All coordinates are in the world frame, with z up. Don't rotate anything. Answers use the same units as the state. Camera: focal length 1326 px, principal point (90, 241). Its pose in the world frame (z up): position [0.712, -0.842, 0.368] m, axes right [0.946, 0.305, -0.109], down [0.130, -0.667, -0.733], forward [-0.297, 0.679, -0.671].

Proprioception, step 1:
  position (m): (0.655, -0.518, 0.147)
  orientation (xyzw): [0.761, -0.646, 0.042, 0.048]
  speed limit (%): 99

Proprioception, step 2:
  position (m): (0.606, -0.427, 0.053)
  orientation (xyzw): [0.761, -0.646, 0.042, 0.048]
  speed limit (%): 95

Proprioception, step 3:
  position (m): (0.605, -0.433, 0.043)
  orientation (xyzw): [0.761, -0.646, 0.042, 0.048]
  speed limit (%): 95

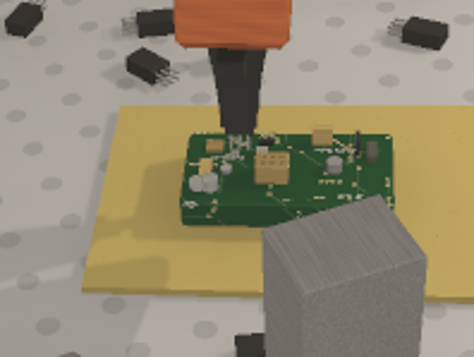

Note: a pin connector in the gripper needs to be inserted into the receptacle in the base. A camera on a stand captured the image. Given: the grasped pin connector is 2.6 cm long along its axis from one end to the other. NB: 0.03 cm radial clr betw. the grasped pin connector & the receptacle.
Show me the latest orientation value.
[0.761, -0.646, 0.042, 0.048]
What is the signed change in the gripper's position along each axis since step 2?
(-0.001, -0.006, -0.010)
